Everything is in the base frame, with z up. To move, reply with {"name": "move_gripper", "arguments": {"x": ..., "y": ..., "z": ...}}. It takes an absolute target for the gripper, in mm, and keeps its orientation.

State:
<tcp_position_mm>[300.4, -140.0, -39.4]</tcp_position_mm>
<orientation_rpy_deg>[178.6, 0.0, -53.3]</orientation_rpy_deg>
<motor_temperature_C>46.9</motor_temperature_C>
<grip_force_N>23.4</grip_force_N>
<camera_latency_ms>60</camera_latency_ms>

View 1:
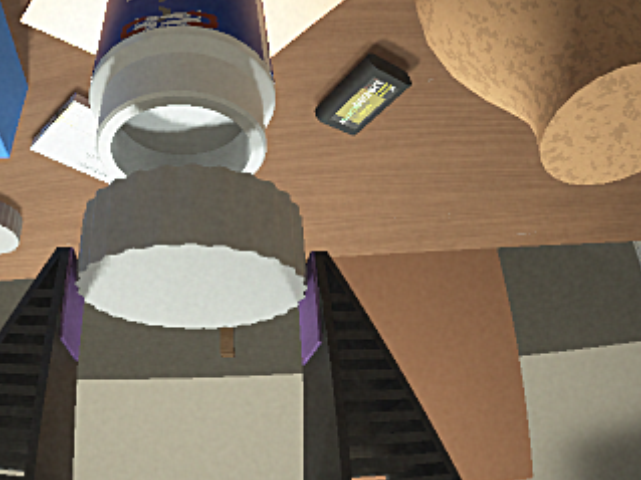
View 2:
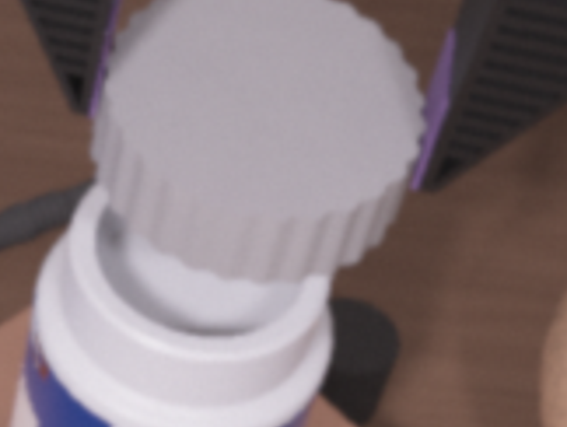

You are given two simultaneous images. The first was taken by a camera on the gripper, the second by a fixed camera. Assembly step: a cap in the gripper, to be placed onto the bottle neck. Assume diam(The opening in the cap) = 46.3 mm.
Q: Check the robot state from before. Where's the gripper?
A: [300.4, -140.0, -39.4]

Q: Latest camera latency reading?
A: 60 ms

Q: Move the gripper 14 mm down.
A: {"name": "move_gripper", "arguments": {"x": 300.4, "y": -140.0, "z": -53.4}}
